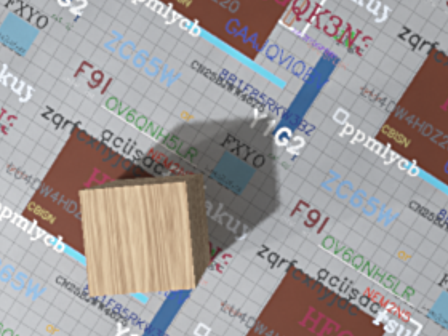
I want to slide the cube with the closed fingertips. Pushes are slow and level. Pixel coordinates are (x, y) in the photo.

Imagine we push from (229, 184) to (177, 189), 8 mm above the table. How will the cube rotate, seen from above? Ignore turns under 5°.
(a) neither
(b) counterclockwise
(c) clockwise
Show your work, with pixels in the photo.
In the photo, it goes mostly left.
The center of mass is at (151, 229). Projected to the push's height, it's at (159, 223).
The push's line passes above the center of mass.
Pushing left, above the center of mass, turns it counterclockwise.
Answer: b
